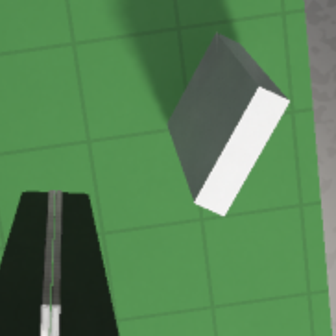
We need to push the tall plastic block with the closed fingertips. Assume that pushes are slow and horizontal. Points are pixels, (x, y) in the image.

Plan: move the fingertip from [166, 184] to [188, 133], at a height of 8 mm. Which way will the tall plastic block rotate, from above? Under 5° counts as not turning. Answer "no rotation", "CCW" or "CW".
no rotation
